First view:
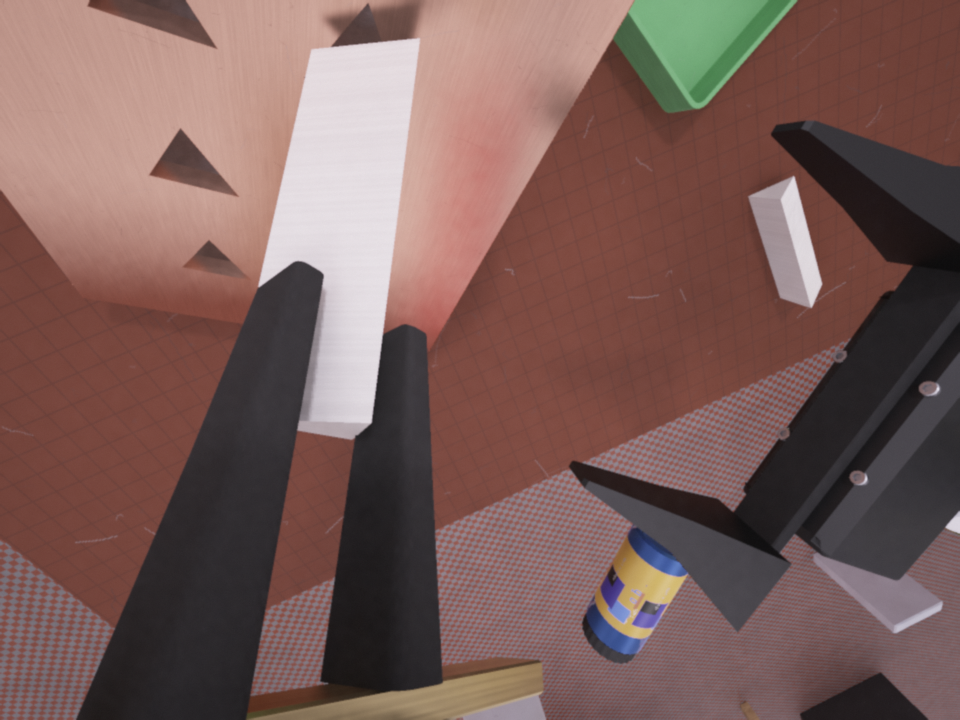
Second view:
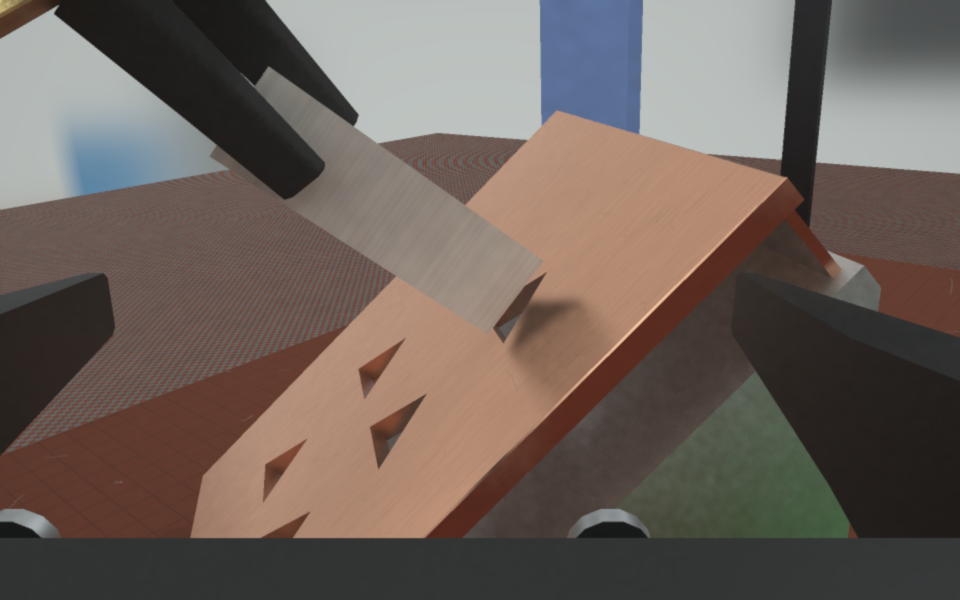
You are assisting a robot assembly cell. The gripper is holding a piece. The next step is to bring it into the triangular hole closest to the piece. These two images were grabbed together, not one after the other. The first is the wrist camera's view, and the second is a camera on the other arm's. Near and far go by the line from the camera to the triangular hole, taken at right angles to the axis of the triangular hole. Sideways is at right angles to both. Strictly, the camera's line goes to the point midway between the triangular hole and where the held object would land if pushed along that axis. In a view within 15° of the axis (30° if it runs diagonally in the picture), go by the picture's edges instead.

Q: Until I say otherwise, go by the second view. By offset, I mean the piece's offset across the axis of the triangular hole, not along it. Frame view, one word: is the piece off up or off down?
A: up

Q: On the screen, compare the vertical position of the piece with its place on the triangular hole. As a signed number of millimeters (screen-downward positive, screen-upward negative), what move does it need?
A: +4 mm

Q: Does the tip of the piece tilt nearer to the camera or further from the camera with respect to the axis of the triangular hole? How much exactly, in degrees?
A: nearer, 0.3 deg

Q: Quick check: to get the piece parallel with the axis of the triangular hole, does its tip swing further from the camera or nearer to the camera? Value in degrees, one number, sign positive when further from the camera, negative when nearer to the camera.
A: 0.3

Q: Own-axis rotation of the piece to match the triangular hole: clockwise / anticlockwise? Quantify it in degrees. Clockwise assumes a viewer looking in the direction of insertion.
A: anticlockwise, 32.0 deg

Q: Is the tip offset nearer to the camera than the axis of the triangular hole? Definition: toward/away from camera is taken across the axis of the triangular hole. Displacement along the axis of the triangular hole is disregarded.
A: yes

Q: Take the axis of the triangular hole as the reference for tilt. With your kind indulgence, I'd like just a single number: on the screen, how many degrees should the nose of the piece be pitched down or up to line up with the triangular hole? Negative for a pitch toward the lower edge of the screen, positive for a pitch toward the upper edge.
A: -8.8°

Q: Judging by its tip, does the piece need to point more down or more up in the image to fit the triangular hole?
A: down

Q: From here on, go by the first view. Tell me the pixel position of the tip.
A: [376, 73]

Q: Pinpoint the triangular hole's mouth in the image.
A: [360, 67]

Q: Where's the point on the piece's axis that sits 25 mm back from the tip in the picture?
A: [363, 156]

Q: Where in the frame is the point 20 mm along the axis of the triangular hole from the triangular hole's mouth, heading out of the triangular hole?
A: [350, 119]

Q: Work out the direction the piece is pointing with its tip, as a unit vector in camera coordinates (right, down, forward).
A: [0.05, -0.95, 0.30]

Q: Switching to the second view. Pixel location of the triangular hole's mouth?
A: [510, 308]

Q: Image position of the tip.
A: [509, 289]

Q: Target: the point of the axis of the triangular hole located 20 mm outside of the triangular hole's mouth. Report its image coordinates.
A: [464, 265]

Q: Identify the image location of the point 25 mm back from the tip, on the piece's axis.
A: [440, 242]

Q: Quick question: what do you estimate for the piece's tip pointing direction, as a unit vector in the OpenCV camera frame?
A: [0.78, 0.51, 0.36]

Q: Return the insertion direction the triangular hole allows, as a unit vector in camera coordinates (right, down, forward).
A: [0.68, 0.63, 0.37]

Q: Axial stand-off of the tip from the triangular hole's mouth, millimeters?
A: 7 mm

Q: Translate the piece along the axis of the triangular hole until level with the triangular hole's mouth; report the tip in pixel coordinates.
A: [524, 303]

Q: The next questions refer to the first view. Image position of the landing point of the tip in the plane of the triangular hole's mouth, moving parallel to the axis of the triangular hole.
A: [379, 57]
